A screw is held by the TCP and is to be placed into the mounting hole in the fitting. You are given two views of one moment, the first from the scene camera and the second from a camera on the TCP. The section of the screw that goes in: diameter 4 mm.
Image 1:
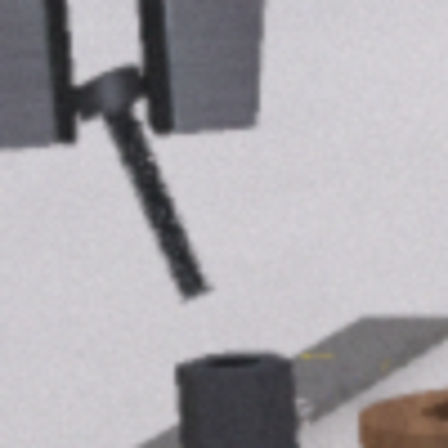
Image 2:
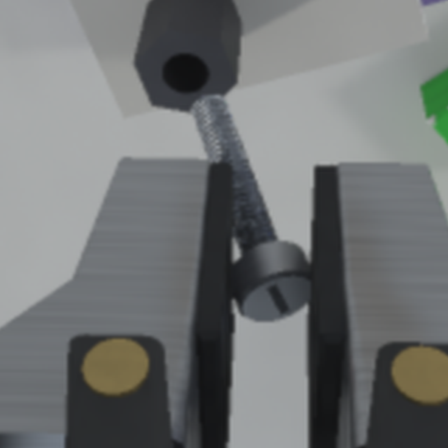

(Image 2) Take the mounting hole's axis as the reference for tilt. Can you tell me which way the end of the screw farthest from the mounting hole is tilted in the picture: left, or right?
Right
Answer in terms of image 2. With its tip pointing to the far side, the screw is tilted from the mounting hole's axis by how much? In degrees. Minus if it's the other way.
-11
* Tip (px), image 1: [197, 297]
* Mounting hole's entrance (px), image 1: [233, 362]
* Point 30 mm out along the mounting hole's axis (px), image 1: [211, 74]
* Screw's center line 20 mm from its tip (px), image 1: [120, 119]
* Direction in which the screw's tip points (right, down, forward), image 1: [0.38, 0.92, -0.08]
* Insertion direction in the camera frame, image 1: [0.11, 0.98, 0.19]
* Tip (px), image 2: [208, 106]
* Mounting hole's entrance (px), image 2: [185, 73]
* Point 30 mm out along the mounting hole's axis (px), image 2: [158, 254]
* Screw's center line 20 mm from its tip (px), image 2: [263, 257]
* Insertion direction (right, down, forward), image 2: [0.03, -0.47, 0.88]
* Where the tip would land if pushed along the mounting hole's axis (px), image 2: [212, 70]
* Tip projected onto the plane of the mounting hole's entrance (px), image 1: [202, 365]
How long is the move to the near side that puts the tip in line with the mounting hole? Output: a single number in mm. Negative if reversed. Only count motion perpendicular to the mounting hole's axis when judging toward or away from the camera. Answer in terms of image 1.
-0.5
